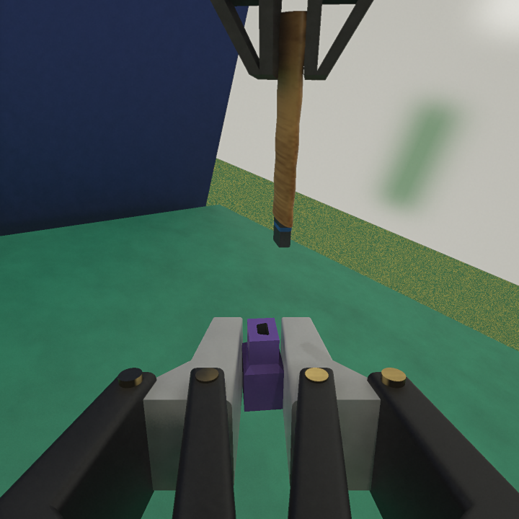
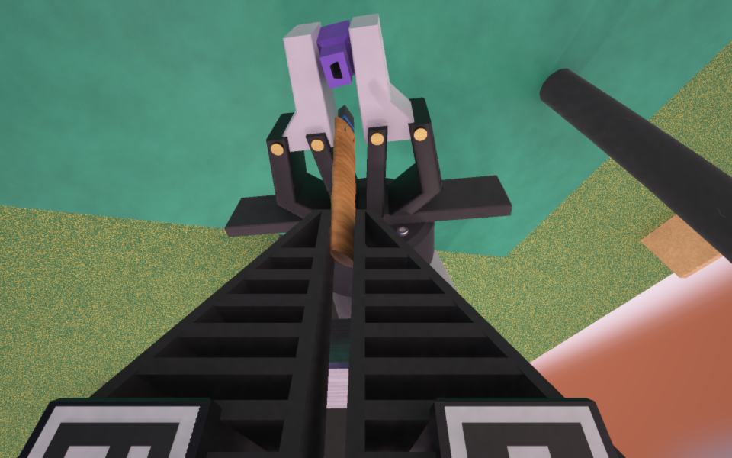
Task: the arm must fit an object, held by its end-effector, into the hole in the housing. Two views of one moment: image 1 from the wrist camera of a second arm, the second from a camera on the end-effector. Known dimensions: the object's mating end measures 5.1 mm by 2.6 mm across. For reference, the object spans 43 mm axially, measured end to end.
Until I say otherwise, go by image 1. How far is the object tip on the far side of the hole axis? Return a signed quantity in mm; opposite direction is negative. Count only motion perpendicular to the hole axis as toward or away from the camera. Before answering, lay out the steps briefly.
Image 1: tip at (281, 242), hole at (262, 328)
Image 2: tip at (345, 113), hole at (336, 71)
Let g be the gap along the axis, d the offset away from image 1's camera, and s the offset to the right in image 1
s ≈ 3.9 mm
In image 1 it looks 19.6 mm out along the axis: 0.81 g + 0.58 d - 0.02 s = 19.6
In image 2 it looks 9.5 mm out along the axis: 0.41 g - 0.87 d - 0.26 s = 9.5
Solving: g = 24.6 mm, d = -0.5 mm
Answer: -0.5
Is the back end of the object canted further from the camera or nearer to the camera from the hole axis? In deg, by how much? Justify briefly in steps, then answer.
If it were straight, the object would be seen about 69° from end-on
It's seen about 59° from end-on
Its back end leans 69 - 59 = 10° nearer to the camera, so its tip points further from the camera
Answer: nearer, 10°
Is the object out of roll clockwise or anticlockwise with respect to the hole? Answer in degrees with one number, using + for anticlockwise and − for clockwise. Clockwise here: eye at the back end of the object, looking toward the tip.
+14
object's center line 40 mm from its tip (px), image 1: (292, 34)
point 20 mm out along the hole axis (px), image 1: (263, 259)
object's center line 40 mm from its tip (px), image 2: (343, 246)
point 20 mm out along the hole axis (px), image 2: (331, 103)
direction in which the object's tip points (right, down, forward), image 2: [-0.02, -0.85, 0.52]
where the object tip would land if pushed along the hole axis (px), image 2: (348, 71)
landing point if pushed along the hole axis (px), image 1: (277, 330)
